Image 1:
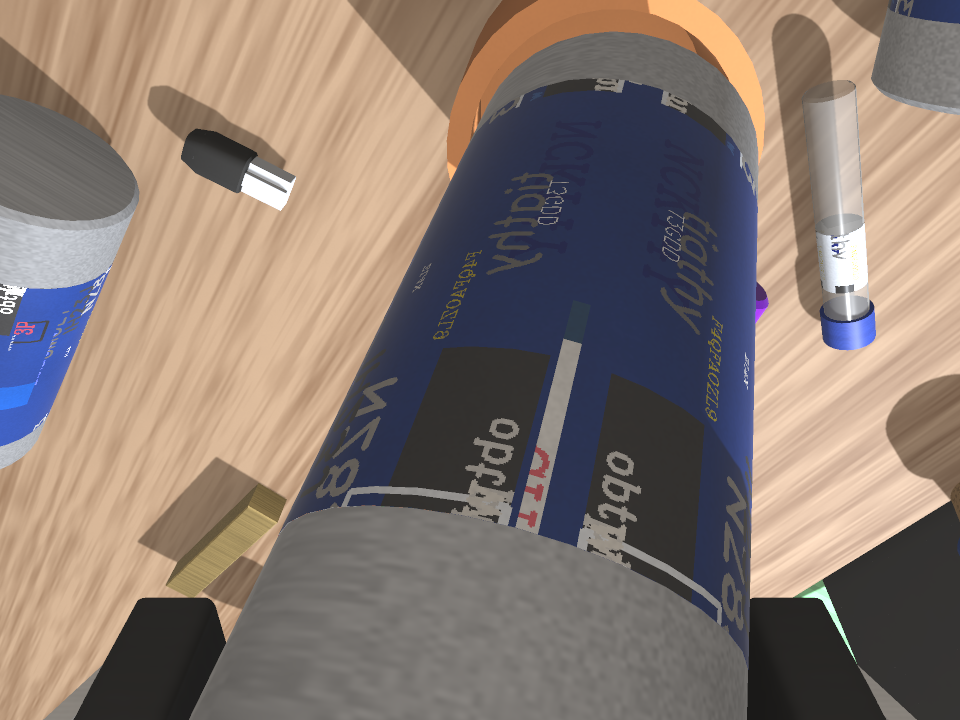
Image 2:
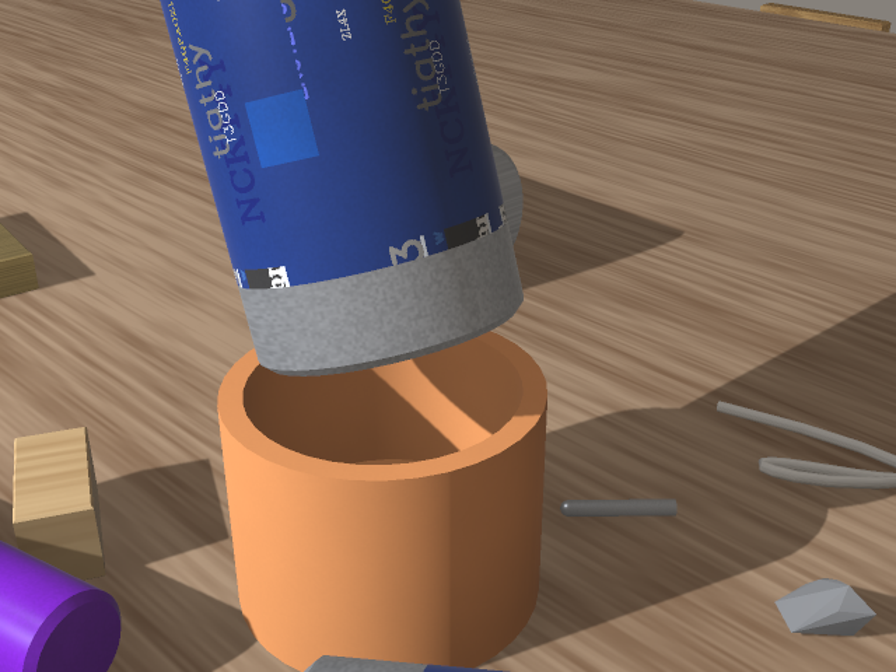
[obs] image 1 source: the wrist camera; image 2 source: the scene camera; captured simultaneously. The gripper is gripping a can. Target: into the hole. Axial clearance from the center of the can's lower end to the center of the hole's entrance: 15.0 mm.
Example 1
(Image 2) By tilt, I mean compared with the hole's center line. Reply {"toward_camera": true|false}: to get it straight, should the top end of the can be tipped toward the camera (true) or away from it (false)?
{"toward_camera": true}
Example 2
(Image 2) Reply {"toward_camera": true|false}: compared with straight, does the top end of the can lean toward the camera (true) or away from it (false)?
{"toward_camera": false}
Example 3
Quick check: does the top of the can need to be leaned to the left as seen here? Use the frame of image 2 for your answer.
No.
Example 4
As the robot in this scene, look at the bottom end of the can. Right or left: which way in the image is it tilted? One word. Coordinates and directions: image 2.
right
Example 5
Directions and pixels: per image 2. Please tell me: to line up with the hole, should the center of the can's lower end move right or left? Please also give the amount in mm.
left, 2.7 mm
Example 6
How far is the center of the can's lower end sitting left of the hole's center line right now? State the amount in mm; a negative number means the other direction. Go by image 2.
-2.7
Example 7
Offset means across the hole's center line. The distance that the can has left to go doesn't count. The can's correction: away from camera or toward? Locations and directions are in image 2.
Away from the camera.
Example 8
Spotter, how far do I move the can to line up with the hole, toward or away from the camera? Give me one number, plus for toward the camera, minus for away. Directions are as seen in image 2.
-1.6 mm
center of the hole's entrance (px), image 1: [601, 157]
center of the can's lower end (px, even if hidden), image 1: [611, 165]
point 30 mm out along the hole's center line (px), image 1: [612, 202]
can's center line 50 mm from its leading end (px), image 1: [573, 318]
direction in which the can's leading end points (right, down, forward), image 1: [0.26, -0.75, 0.60]
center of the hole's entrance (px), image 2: [383, 386]
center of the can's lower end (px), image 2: [393, 333]
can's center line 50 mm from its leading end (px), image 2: [341, 123]
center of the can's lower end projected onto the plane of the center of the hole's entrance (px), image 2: [394, 389]
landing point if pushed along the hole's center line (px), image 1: [606, 145]
